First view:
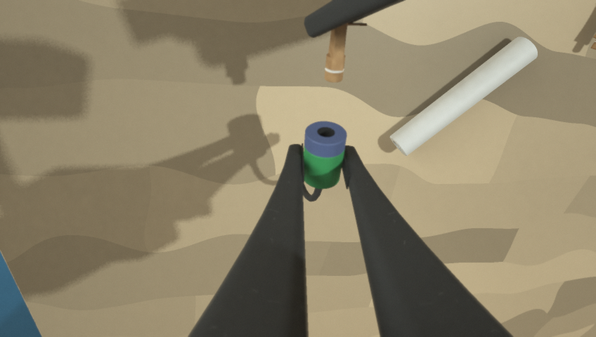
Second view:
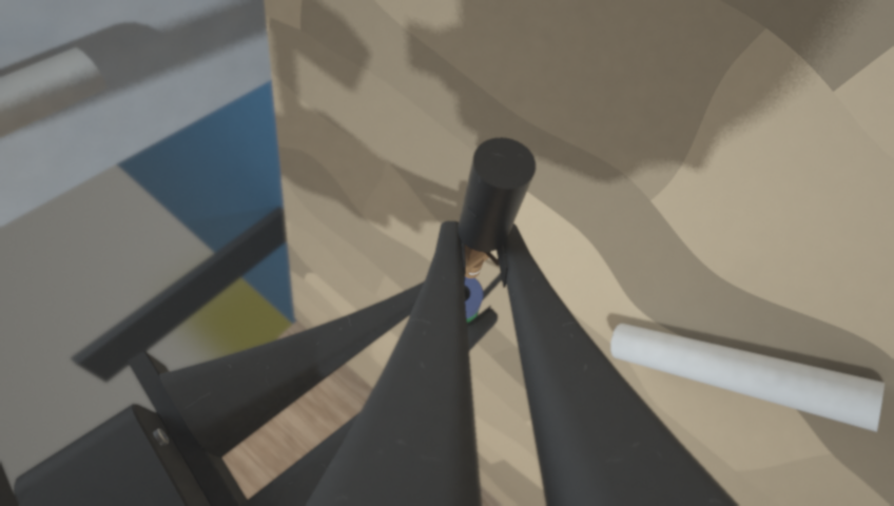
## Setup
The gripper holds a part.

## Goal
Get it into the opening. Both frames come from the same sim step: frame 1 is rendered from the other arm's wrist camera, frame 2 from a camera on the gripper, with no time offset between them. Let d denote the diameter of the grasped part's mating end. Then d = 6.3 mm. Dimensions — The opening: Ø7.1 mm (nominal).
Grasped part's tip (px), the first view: x=333, y=79
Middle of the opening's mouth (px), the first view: x=326, y=132
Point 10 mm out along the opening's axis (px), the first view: x=328, y=109
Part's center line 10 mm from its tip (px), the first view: x=336, y=49
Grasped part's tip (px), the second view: x=470, y=269
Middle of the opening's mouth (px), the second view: x=461, y=293
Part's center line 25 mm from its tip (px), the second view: x=482, y=232
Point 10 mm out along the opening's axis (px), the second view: x=463, y=283
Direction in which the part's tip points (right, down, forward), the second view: [-0.09, 0.45, 0.89]
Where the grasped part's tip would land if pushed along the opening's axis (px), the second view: x=465, y=291
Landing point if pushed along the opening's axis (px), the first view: x=327, y=129
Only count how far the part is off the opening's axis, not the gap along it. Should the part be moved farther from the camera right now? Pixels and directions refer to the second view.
No
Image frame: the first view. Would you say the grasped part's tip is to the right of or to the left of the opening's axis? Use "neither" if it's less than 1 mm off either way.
neither
